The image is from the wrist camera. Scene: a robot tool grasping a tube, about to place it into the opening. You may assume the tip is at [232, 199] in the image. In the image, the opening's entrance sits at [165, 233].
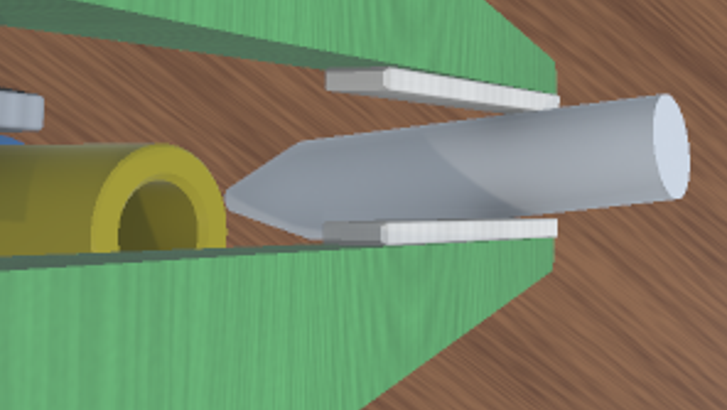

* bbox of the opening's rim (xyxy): [124, 180, 203, 286]
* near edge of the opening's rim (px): [124, 233]
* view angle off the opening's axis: 48°
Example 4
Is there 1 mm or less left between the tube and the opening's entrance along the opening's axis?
no
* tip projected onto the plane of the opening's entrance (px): [154, 198]
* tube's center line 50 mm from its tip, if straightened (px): [594, 202]
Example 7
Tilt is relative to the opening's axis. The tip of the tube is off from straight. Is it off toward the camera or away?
toward
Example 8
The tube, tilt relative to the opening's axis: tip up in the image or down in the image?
down
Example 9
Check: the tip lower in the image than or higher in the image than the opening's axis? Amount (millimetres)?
higher, 4.5 mm
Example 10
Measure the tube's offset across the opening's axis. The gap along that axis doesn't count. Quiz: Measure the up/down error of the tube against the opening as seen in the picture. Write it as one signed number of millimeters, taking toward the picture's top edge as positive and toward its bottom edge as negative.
+4.5 mm
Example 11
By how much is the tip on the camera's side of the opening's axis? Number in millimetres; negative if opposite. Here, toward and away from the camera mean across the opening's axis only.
2.1
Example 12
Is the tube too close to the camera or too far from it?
Too close
